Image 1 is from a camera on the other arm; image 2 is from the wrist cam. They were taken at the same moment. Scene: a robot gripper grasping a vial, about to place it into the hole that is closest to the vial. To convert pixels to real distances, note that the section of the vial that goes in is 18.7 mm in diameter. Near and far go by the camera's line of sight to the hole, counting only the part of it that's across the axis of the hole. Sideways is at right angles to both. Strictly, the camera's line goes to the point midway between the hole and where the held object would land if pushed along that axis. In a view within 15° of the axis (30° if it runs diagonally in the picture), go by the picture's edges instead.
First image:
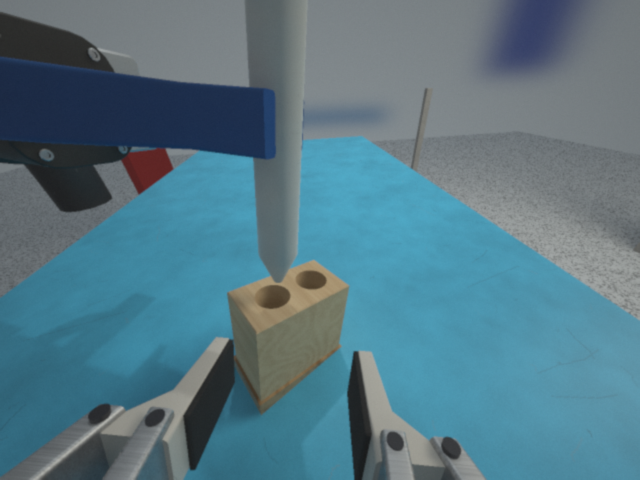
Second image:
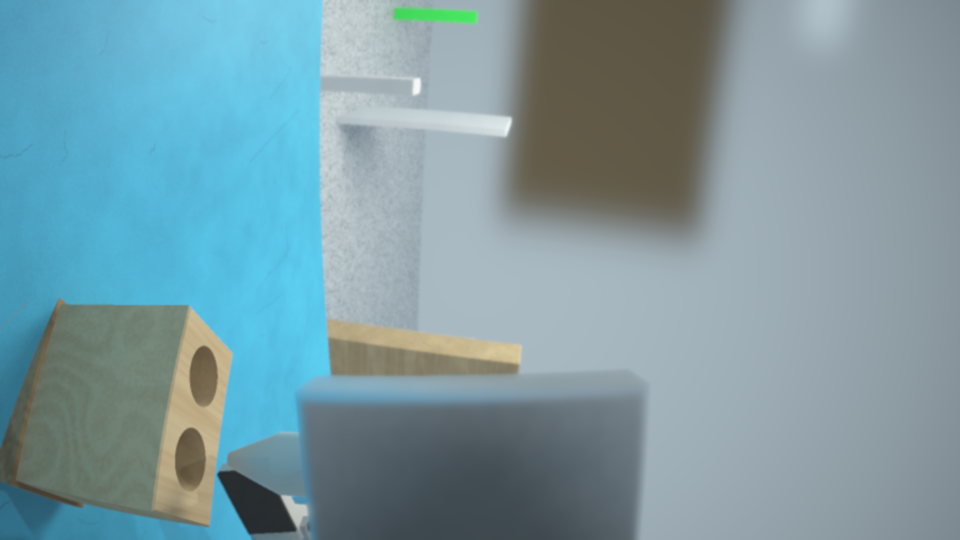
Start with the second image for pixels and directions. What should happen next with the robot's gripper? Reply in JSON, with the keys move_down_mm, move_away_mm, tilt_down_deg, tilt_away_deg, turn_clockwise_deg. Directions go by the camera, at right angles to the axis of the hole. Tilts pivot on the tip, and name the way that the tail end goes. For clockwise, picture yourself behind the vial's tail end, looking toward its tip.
{"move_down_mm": 1.2, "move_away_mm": -3.2, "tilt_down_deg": 0, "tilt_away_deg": 0, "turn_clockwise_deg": 0}
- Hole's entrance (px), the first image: (272, 296)
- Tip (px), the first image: (278, 280)
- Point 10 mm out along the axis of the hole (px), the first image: (272, 281)
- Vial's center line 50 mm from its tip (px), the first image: (277, 184)
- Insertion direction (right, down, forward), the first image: [-0.08, 0.87, 0.48]
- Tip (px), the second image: (230, 459)
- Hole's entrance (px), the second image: (191, 459)
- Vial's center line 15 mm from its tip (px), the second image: (276, 463)
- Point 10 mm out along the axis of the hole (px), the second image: (219, 462)
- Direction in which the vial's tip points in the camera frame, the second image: [-1.00, 0.02, -0.02]
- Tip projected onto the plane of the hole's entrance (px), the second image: (196, 456)
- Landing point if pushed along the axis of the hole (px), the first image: (278, 297)

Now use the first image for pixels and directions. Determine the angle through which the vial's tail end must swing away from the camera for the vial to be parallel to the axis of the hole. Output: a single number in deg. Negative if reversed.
0
